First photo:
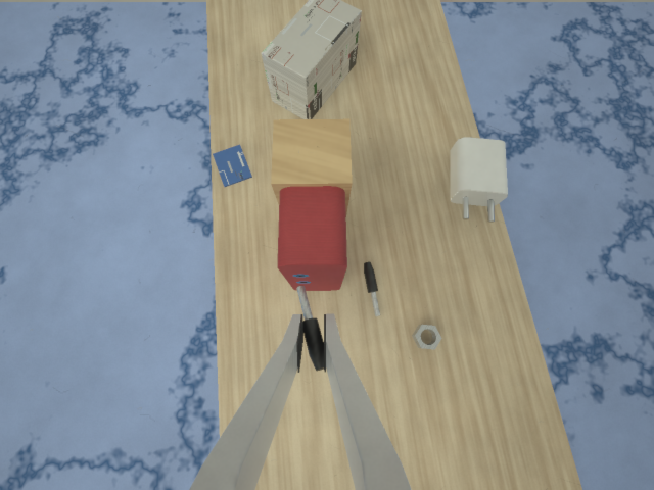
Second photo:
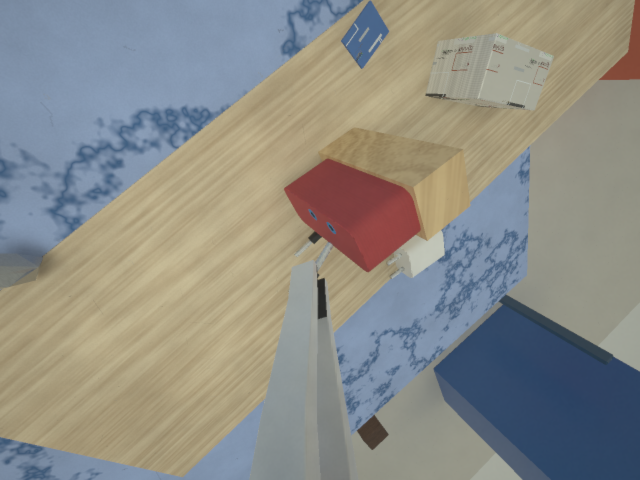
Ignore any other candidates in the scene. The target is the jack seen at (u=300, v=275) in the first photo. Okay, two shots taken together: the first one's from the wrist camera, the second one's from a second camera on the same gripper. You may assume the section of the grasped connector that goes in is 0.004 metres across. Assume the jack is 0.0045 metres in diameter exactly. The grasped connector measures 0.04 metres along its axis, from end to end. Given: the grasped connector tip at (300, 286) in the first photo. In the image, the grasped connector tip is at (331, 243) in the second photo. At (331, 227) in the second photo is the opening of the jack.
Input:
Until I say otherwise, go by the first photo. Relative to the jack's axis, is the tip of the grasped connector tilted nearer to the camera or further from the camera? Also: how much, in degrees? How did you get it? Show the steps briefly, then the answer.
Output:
If it were straight, the grasped connector would be seen about 82° from end-on
It's seen about 68° from end-on
Its back end leans 82 - 68 = 14° nearer to the camera, so its tip points further from the camera
Final answer: further, 14°
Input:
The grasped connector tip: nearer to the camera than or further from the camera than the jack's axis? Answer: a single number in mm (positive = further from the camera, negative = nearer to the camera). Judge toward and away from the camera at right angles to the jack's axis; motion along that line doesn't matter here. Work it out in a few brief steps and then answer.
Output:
The first photo: tip at (300, 286), jack at (300, 275)
The second photo: tip at (331, 243), jack at (331, 227)
Let g be the gap along the axis, d the offset away from the first photo's camera, and s the offset to the right in the first photo
s ≈ -0.1 mm
In the first photo it looks 5.3 mm out along the axis: 0.98 g + 0.17 d = 5.3
In the second photo it looks 6.6 mm across the axis (down is positive): -0.66 d + 0.75 s = 6.6
Solving: g = 7.2 mm, d = -10.1 mm
Final answer: -10.1
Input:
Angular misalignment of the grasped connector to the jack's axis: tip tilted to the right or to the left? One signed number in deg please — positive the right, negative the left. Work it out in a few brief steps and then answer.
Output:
Tip at (300, 286)
30 mm back along its center line: (315, 346)
If it were straight, that would be at (299, 350)
The difference has a component of 15.7 px to the right
At about 2.19 px/mm, that's 15.7 / 2.19 = 7.2 mm
Its back end leans asin(7.2 / 30) = 14° that way, so its tip points to the left
Final answer: -14
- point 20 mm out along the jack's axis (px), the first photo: (300, 314)
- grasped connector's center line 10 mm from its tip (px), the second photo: (321, 258)
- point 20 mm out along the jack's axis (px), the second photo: (303, 248)
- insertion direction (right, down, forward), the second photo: [0.79, -0.59, 0.18]
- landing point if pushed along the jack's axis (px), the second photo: (341, 235)
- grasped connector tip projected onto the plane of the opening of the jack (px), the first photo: (300, 272)
